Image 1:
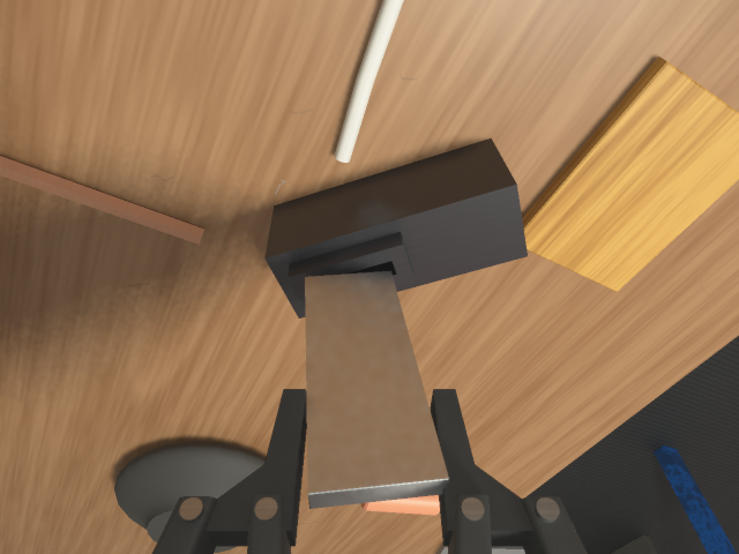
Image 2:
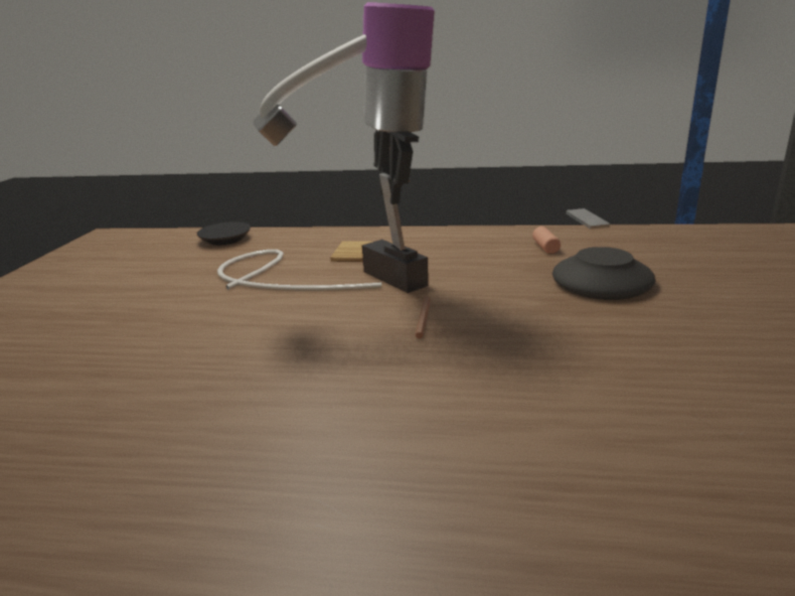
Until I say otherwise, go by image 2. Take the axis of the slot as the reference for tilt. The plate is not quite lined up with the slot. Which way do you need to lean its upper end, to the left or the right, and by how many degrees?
To the right, 7°

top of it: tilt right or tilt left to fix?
right

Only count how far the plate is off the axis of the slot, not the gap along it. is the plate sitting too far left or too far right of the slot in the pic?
too far left

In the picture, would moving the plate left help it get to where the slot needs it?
No

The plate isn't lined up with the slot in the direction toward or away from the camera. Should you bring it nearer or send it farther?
Farther

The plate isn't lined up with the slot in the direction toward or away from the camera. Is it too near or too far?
Too near

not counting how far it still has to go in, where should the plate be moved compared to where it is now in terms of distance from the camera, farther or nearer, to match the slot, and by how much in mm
farther, 2.1 mm
